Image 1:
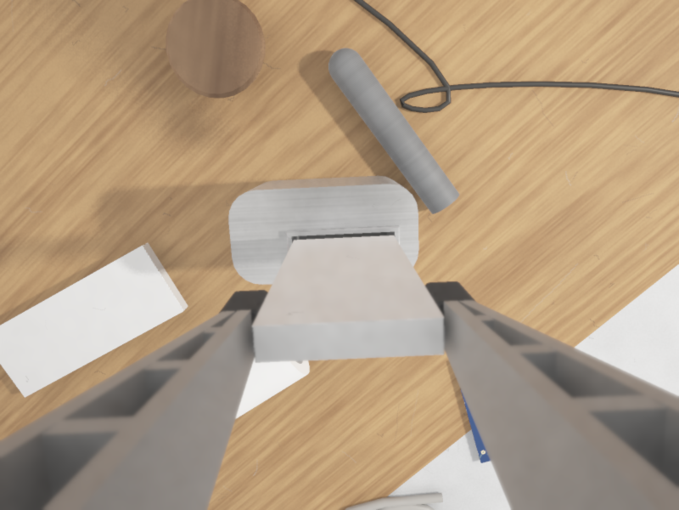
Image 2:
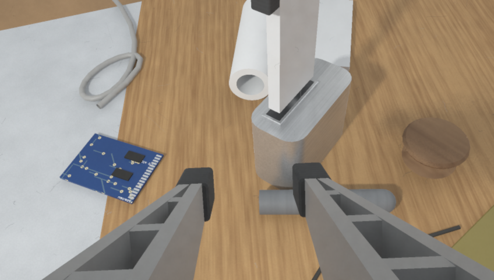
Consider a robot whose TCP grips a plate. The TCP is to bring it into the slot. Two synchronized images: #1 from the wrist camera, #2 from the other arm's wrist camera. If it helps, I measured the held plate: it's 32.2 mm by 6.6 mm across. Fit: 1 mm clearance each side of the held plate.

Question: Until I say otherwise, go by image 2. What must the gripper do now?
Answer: It's lined up and straight, so push it straight in.
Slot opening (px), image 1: [343, 246]
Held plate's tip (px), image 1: [344, 247]
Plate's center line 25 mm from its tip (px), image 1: [345, 264]
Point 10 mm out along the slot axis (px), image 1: [343, 252]
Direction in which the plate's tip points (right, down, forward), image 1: [0.00, -0.20, 0.98]
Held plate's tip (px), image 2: [291, 91]
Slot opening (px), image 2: [290, 97]
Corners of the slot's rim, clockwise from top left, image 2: [301, 76], [314, 81], [279, 121], [265, 114]
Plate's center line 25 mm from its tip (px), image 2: [292, 53]
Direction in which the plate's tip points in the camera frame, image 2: [0.06, 0.63, 0.77]
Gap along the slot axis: 5 mm
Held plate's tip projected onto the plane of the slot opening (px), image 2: [291, 98]
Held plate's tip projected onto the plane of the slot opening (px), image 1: [344, 245]
